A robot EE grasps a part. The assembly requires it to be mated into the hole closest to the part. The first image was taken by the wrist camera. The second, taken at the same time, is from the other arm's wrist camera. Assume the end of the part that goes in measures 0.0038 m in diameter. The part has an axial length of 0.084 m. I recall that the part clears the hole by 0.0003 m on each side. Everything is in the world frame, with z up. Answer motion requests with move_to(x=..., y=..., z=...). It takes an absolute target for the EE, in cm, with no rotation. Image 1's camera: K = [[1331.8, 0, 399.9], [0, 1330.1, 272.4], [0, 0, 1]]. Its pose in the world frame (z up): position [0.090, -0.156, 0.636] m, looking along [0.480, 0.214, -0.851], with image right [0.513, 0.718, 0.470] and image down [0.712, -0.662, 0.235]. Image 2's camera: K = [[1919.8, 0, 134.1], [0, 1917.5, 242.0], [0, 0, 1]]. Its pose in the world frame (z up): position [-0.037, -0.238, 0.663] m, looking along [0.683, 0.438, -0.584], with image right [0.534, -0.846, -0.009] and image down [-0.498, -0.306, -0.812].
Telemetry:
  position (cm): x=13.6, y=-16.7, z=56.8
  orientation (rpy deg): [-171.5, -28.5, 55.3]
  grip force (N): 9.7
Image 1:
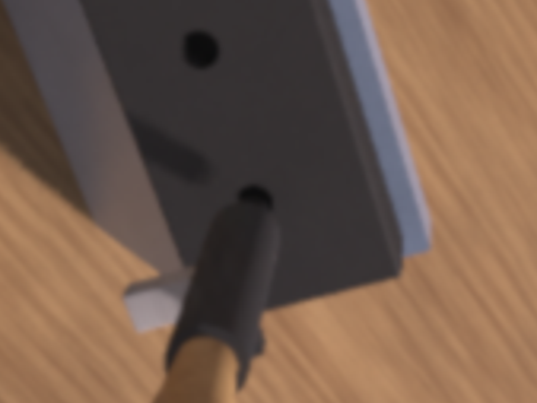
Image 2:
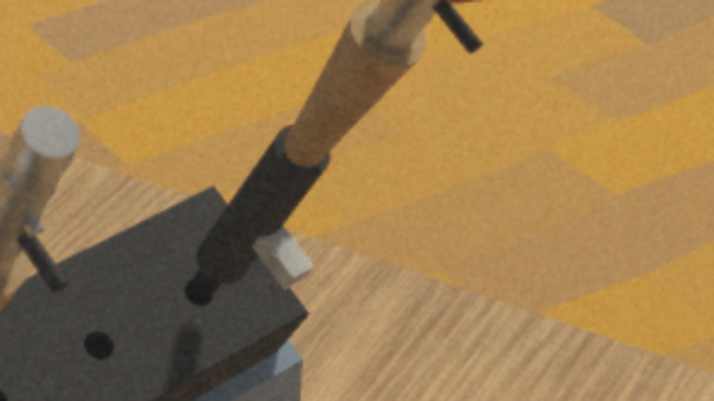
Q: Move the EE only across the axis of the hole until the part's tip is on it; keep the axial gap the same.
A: move_to(x=13.6, y=-16.7, z=56.8)
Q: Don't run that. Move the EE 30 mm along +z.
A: move_to(x=13.6, y=-16.7, z=59.8)
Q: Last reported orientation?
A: [-171.5, -28.5, 55.3]
